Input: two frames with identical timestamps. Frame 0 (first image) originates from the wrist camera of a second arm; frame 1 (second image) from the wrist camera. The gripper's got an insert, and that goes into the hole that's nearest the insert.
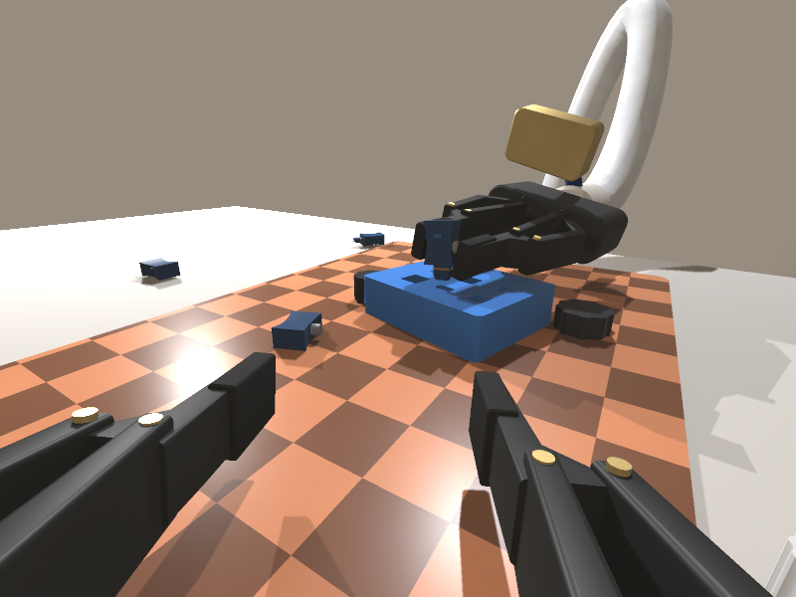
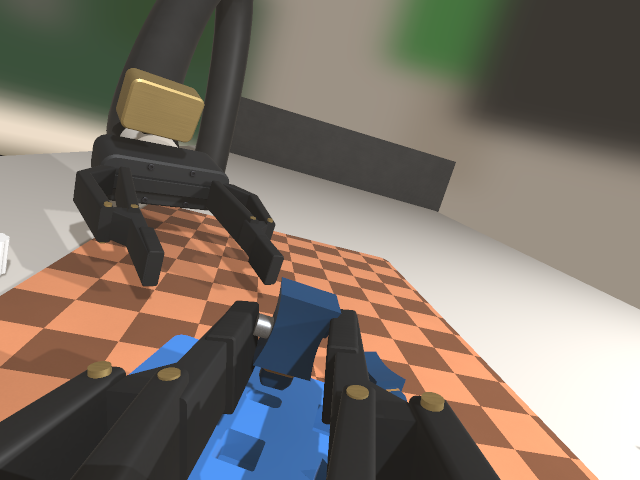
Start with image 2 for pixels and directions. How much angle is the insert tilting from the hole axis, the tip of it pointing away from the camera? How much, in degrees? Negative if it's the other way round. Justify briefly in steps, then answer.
Tip at [272, 383]
30 mm back along its center line: [303, 310]
If it were straight, that would be at [295, 305]
The difference has a component of 2.3 px toward the camera
At about 1.18 px/mm, that's 2.3 / 1.18 = 1.9 mm
Its top leans asin(1.9 / 30) = 4° that way, so its tip points away from the camera
So: 4
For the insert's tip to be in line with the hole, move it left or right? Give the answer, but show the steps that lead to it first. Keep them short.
Tip at [272, 383], hole at [264, 398]
Gap along the axis ≈ 5.5 mm
Pushed straight in, it lands at [268, 397]
Its miss has a component of 4.0 px right
Scale that way ≈ 2.89 px/mm
Offset = 4.0 / 2.89 = 1.4 mm
So: left
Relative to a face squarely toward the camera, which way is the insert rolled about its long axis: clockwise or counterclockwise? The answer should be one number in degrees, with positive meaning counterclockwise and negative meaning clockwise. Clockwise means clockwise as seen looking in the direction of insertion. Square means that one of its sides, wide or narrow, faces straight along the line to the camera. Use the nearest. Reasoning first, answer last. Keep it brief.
Across its tip, its midline runs from [260, 380] to [284, 387]
Square to the camera, that would run from [260, 378] to [284, 389]
So it's rolled about 13° counterclockwise
So: 13
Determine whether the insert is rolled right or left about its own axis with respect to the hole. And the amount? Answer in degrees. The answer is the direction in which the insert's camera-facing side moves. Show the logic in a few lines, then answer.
Across its tip, its midline runs from [260, 380] to [284, 387]
Matched to the hole, that would run from [260, 378] to [284, 389]
So it's rolled about 15° right
So: 15° right
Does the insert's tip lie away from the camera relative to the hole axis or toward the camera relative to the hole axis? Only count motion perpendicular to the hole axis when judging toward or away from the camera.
away
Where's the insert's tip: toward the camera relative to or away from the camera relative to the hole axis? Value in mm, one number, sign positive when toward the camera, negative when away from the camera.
-1.1
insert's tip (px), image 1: [442, 279]
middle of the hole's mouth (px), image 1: [444, 288]
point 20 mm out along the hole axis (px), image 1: [446, 256]
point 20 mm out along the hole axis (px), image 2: [278, 347]
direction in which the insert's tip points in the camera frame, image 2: [-0.37, 0.89, 0.27]
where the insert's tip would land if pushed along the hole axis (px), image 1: [442, 288]
